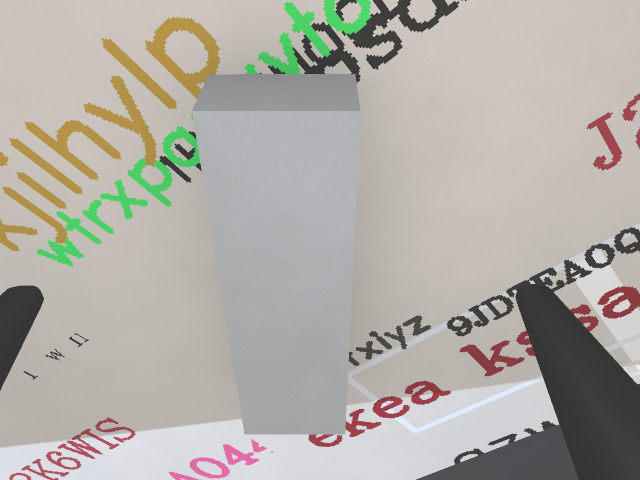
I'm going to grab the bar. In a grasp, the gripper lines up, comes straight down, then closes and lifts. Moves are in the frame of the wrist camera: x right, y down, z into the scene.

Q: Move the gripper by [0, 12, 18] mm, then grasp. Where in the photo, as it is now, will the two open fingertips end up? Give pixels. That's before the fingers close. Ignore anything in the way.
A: [79, 333] and [491, 332]

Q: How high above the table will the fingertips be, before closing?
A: 31 mm

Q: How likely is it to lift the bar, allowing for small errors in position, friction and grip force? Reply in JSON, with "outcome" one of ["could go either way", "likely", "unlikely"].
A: {"outcome": "unlikely"}

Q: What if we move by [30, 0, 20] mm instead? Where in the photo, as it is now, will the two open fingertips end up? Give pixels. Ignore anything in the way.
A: [190, 286] and [599, 285]

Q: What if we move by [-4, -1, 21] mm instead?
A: [68, 283] and [474, 282]

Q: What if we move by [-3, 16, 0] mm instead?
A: [28, 363] and [503, 362]
